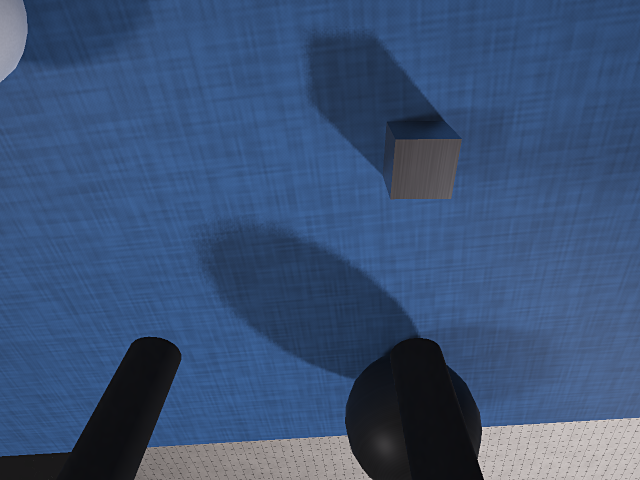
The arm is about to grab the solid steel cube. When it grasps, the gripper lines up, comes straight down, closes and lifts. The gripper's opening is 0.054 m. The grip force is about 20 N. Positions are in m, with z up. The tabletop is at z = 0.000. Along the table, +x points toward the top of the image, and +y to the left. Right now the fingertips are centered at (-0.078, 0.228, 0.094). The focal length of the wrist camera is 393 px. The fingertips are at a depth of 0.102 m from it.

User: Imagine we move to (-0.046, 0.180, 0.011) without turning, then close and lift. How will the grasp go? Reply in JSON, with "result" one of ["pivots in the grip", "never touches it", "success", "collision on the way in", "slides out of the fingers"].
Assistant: {"result": "success"}

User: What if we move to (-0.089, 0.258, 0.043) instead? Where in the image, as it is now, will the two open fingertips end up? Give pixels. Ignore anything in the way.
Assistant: (150, 272) and (290, 272)
